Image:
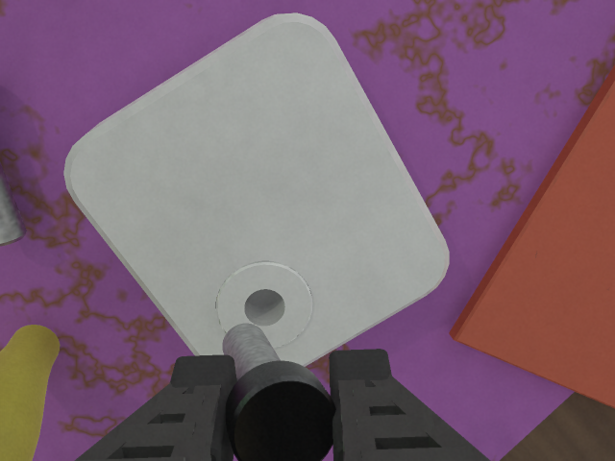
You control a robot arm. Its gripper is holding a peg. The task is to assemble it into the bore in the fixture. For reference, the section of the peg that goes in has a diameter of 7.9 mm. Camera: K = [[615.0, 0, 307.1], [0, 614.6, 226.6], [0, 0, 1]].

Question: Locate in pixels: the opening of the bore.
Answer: [264, 307]
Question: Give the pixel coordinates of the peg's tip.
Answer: [243, 343]
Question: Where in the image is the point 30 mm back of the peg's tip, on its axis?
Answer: [278, 415]
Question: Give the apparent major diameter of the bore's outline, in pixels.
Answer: 41 px
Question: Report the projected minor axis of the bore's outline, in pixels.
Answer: 36 px
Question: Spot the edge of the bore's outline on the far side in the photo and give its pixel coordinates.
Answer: [266, 326]
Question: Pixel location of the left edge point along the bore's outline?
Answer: [244, 309]
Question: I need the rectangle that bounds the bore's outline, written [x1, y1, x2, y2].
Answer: [244, 289, 285, 326]
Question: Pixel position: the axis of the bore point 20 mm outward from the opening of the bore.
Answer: [270, 356]
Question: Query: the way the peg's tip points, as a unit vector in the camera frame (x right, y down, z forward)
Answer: [-0.25, -0.13, 0.96]
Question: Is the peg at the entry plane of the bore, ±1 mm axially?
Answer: No
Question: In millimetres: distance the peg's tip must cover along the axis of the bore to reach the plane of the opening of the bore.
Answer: 21 mm
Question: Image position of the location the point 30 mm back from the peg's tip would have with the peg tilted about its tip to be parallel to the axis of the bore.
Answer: [249, 457]
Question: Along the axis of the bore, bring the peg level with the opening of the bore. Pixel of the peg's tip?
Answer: [241, 292]
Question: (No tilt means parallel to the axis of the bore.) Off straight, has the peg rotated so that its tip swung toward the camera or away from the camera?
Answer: Away from the camera
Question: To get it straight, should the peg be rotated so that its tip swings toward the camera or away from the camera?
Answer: Toward the camera
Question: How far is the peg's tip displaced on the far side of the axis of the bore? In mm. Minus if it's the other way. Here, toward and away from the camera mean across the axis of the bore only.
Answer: -4
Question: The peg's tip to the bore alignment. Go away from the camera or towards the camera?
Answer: Away
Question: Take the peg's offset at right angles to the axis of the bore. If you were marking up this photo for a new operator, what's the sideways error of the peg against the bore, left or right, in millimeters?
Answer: Left, 5 mm
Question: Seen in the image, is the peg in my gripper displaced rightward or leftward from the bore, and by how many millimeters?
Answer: Leftward, 5 mm
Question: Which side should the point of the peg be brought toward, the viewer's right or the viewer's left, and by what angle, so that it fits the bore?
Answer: The viewer's right, 8°
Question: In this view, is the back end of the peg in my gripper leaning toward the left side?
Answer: No
